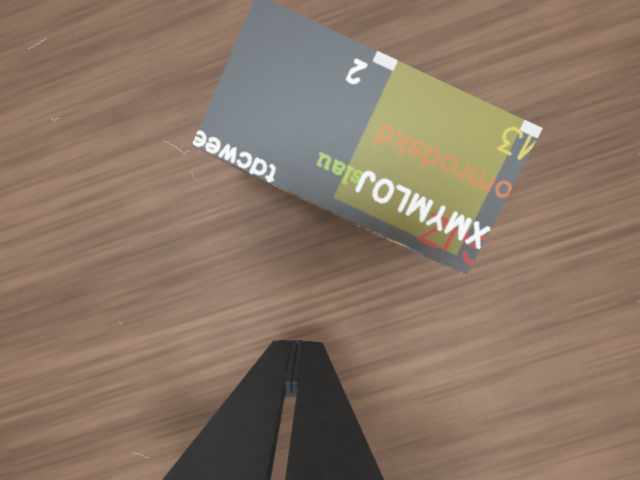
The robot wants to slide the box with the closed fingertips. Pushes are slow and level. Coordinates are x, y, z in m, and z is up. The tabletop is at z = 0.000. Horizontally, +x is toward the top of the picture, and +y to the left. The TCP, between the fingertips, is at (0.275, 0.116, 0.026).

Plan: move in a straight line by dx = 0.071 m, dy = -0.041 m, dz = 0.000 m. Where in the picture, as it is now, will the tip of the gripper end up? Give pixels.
(425, 129)

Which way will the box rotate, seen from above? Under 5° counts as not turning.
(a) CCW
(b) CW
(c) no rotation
a

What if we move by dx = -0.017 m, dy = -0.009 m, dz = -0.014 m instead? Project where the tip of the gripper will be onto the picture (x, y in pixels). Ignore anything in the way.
(324, 375)

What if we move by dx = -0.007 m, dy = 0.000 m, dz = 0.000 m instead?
(298, 366)

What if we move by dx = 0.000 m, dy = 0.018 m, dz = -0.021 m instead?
(257, 325)

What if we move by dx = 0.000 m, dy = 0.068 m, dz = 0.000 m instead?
(100, 343)

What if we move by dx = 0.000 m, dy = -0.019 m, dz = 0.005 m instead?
(355, 353)

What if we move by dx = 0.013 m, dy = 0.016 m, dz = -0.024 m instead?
(265, 291)
